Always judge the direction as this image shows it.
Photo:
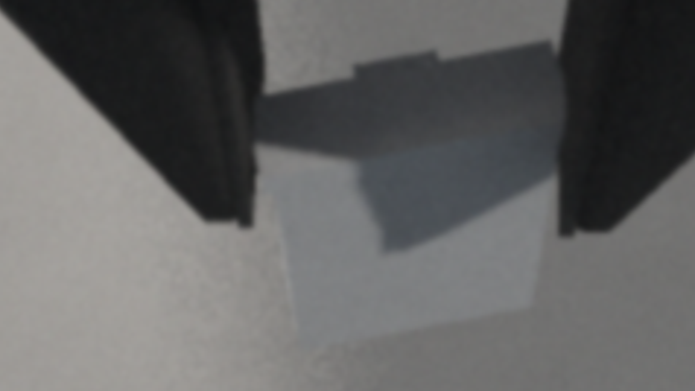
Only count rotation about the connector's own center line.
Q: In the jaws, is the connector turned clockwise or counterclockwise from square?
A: counterclockwise
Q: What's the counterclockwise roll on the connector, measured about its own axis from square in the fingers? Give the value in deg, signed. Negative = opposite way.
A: 13.8
